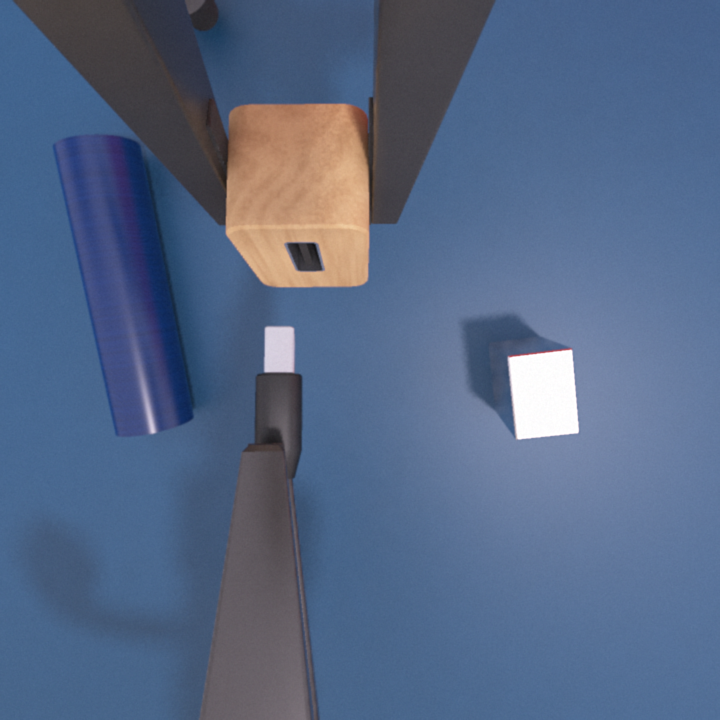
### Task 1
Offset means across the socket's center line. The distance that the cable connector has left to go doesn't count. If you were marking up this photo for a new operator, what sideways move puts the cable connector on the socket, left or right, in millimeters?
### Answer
Right, 5.6 mm
